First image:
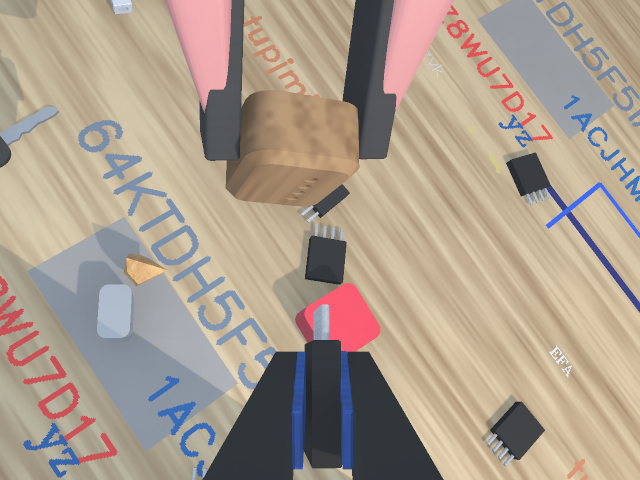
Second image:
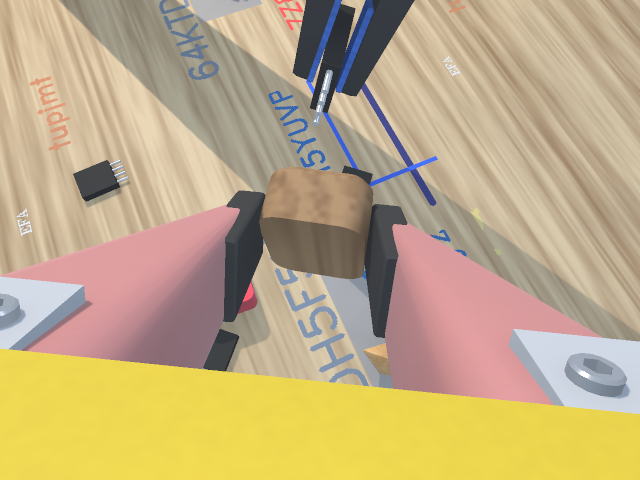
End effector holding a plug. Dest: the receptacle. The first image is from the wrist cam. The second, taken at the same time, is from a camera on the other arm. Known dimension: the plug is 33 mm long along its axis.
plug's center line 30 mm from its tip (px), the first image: (321, 446)
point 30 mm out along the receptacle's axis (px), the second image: (333, 115)
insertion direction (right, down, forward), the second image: [-0.19, 0.89, -0.41]
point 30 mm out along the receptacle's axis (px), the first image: (300, 313)
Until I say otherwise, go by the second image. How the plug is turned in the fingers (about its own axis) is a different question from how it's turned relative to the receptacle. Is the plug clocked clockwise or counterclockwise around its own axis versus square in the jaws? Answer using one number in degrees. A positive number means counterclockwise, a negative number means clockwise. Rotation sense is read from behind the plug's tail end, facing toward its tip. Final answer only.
-6
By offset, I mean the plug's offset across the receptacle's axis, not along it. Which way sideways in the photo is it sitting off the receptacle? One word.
left
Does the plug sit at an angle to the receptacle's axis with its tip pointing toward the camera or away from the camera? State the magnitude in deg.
0 degrees
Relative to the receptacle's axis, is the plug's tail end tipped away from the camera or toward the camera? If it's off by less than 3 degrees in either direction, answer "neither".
neither
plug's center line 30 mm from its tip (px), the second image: (337, 37)
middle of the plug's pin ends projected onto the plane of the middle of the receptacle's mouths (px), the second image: (299, 191)
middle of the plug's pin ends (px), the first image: (320, 308)
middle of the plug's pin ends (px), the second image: (319, 108)
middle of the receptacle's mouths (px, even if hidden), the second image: (313, 198)
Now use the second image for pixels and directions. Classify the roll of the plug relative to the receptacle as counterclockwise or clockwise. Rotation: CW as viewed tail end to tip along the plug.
counterclockwise
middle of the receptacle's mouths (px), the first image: (301, 189)
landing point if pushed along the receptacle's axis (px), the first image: (320, 187)
